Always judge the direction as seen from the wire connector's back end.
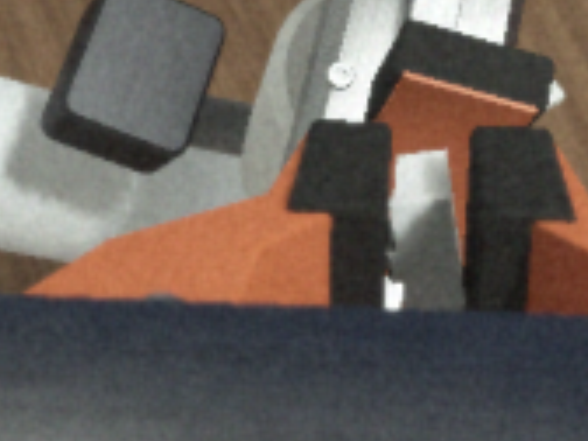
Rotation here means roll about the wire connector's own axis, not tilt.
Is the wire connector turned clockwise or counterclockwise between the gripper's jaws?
counterclockwise
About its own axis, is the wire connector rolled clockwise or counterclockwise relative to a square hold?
counterclockwise
